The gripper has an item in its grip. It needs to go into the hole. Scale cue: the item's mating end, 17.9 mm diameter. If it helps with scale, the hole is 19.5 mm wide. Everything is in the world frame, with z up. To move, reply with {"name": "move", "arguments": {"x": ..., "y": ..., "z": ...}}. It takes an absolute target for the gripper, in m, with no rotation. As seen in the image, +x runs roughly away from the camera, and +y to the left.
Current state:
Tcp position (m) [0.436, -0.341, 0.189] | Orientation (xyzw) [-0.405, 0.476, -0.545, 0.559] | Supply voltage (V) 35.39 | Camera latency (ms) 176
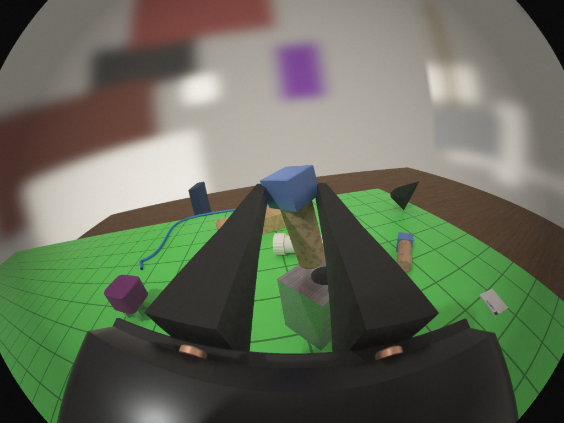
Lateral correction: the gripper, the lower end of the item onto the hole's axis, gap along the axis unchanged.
{"name": "move", "arguments": {"x": 0.434, "y": -0.349, "z": 0.189}}

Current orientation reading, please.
[-0.405, 0.476, -0.545, 0.559]
